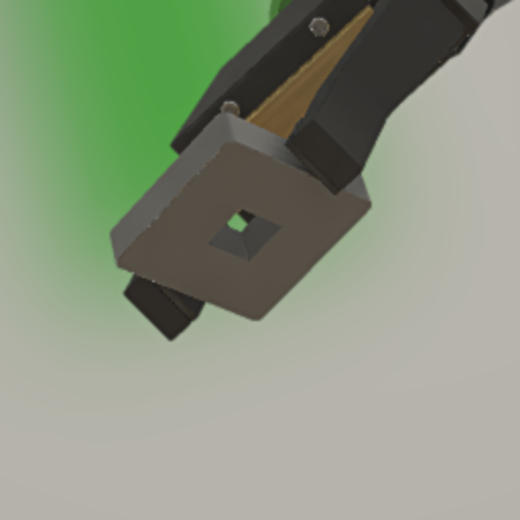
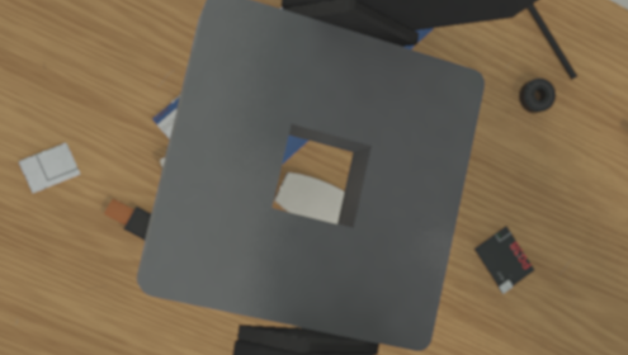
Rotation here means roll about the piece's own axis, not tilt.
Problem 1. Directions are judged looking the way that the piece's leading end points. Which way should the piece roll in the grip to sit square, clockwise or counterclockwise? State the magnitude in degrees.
5 degrees counterclockwise
